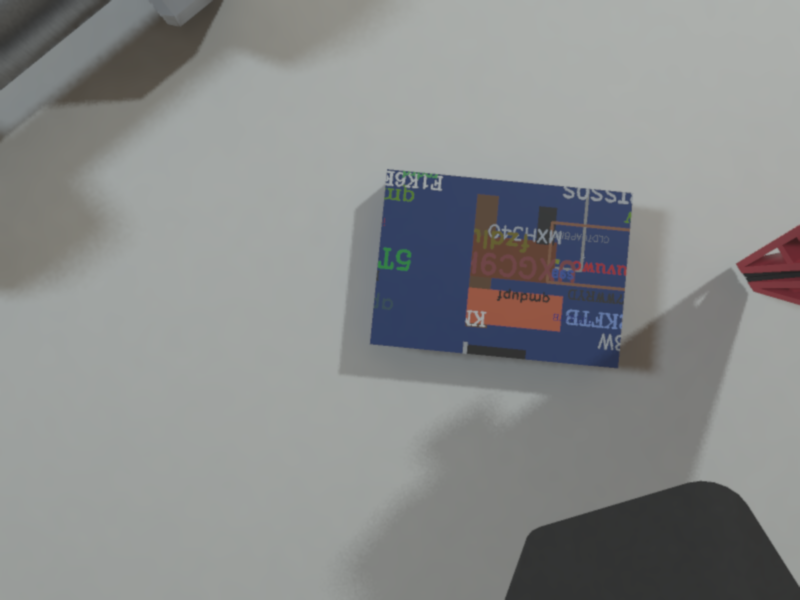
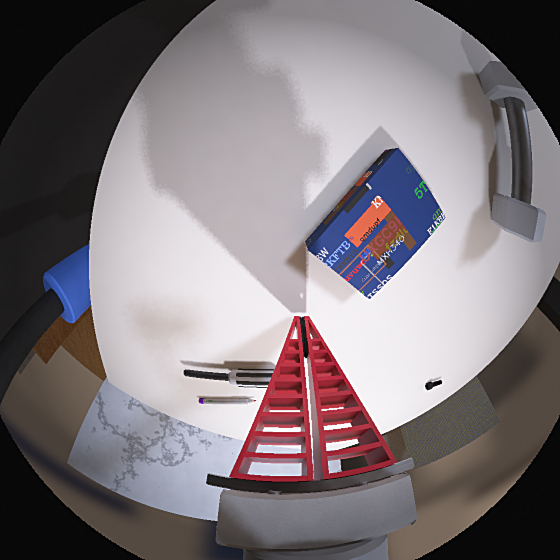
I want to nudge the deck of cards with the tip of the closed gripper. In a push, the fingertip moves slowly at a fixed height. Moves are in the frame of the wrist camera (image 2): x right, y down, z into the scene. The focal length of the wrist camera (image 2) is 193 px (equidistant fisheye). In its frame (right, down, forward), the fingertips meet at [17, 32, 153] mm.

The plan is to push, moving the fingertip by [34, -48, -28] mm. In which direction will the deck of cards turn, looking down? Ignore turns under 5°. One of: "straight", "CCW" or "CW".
straight

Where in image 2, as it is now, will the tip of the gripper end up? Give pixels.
[355, 256]

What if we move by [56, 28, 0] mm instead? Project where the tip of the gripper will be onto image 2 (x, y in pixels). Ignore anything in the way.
[362, 347]

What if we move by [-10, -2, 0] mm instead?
[289, 316]
